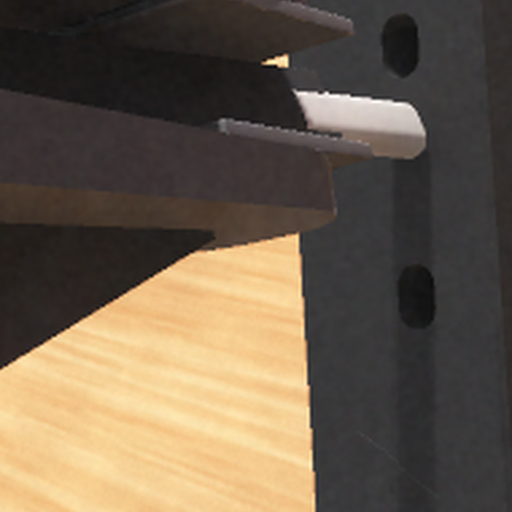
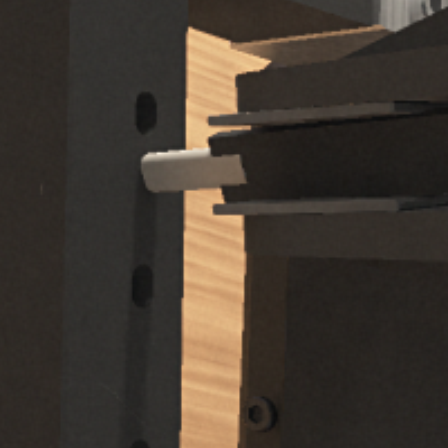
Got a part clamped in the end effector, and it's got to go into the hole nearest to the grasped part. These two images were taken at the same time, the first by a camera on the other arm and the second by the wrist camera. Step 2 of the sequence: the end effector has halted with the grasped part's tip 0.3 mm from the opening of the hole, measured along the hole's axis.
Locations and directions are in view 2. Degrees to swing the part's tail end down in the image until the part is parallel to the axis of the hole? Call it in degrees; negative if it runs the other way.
1
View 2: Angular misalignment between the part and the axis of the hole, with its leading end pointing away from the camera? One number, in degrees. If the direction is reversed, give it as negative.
0
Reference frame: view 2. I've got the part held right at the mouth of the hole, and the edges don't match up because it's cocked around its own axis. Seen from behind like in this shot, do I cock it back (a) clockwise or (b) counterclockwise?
a
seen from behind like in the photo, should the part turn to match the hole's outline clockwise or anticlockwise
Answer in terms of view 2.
clockwise
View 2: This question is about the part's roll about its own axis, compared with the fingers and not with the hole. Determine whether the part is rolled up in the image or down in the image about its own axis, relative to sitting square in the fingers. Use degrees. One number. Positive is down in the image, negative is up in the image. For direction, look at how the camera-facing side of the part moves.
17
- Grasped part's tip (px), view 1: (408, 131)
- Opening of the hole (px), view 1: (400, 45)
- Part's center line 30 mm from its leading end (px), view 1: (37, 91)
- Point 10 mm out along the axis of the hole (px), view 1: (296, 31)
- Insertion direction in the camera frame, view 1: [0.77, -0.02, 0.64]
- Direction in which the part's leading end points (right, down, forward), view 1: [0.78, 0.00, 0.63]
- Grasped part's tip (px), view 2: (150, 173)
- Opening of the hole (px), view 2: (146, 113)
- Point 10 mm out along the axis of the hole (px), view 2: (233, 104)
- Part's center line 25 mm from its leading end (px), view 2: (399, 154)
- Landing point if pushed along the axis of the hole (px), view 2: (148, 173)
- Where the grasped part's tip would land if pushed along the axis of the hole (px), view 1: (411, 131)
